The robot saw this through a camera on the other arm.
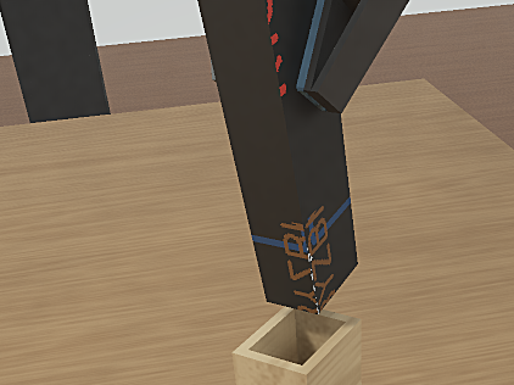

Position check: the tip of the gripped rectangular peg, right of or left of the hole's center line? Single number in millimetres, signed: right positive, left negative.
4.2
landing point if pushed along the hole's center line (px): (313, 306)
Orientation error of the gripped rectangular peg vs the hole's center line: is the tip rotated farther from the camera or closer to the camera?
farther
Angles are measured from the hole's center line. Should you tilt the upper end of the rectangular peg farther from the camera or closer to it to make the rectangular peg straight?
farther
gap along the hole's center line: 6.5 mm
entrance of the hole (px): (298, 335)
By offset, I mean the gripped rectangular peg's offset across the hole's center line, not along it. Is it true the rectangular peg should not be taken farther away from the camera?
Yes
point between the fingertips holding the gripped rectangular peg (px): (276, 96)
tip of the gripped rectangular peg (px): (312, 282)
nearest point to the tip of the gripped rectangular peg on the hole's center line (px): (296, 311)
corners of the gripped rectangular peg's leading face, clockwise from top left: (308, 253), (358, 264), (318, 314), (266, 301)
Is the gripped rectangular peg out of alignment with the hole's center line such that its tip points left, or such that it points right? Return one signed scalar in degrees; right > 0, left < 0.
6
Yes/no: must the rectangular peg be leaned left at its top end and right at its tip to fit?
no
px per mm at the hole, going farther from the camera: 2.3
